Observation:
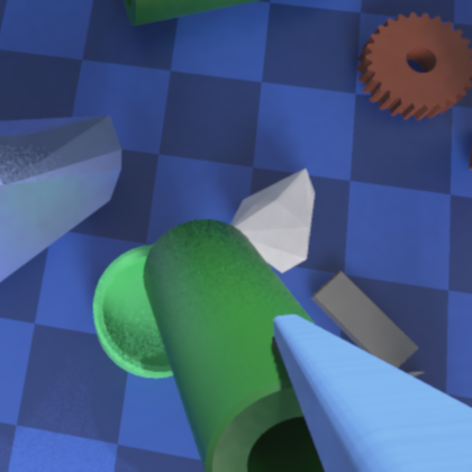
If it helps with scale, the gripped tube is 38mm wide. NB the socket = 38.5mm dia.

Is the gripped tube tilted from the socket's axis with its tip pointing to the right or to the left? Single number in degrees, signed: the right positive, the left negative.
-4

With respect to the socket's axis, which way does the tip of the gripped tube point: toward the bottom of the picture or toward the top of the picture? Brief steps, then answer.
Tip at [200, 273]
50 mm back along its center line: [244, 354]
If it were straight, that would be at [227, 240]
The difference has a component of 110.4 px toward the bottom of the picture
At about 3.9 px/mm, that's 110.4 / 3.9 = 28.3 mm
Its rear end leans asin(28.3 / 50) = 34° that way, so its tip points toward the top of the picture
Final answer: Up

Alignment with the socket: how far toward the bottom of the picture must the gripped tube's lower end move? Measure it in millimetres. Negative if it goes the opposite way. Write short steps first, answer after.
Tip at [200, 273], socket at [158, 308]
Gap along the axis ≈ 13.4 mm
Pushed straight in, it lands at [195, 279]
Its miss has a component of 28.4 px toward the top of the picture
Scale that way ≈ 2.89 px/mm
Offset = 28.4 / 2.89 = 9.8 mm
Final answer: 9.8
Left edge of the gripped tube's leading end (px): [143, 275]
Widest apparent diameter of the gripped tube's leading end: 117 px
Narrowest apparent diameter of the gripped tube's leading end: 103 px
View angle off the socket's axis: 8°
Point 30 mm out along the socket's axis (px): [166, 296]
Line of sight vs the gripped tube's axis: 28°
